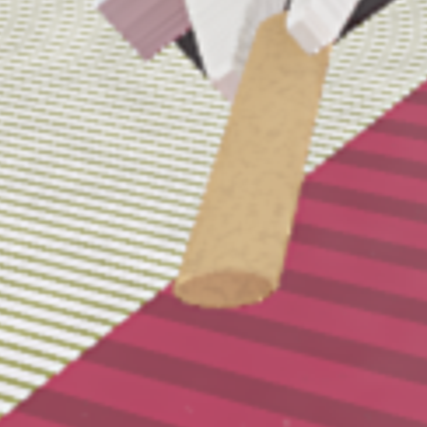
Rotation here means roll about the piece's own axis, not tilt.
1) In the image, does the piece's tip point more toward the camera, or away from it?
toward
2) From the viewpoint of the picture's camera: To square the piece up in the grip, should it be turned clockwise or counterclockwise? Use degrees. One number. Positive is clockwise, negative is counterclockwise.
-30
